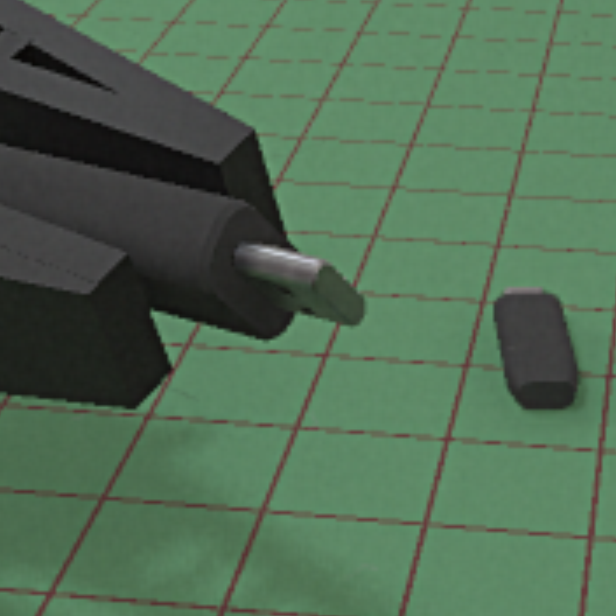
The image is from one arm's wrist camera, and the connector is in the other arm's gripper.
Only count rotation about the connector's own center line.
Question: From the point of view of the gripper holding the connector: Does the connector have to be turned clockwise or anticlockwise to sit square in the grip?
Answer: Anticlockwise
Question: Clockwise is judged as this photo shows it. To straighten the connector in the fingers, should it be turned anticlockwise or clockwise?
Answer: Clockwise
